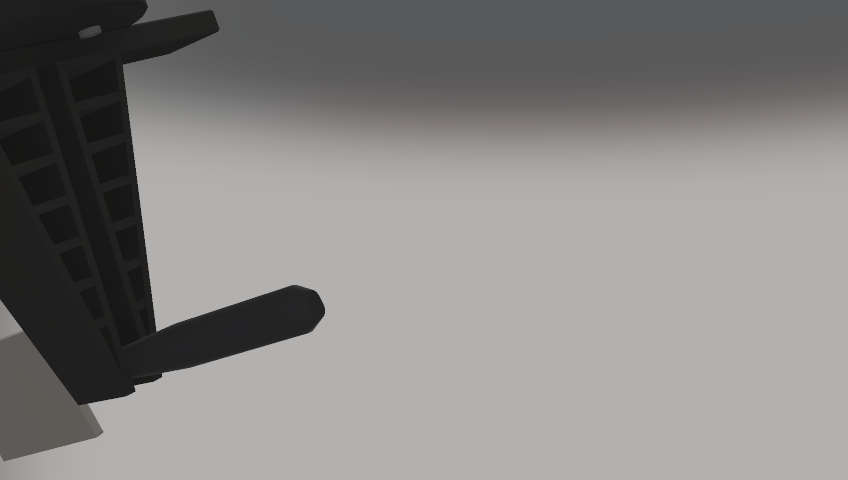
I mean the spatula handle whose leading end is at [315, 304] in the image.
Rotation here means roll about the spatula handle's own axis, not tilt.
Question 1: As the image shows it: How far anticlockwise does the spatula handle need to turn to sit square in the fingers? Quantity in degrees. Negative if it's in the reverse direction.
-7
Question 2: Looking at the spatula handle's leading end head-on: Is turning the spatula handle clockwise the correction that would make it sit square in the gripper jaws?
yes
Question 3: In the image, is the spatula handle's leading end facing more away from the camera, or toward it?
toward
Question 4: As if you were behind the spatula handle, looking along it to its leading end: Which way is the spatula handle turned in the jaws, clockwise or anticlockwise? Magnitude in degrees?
7° clockwise
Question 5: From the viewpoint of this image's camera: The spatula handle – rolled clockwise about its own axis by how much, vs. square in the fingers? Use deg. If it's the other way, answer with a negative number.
-7
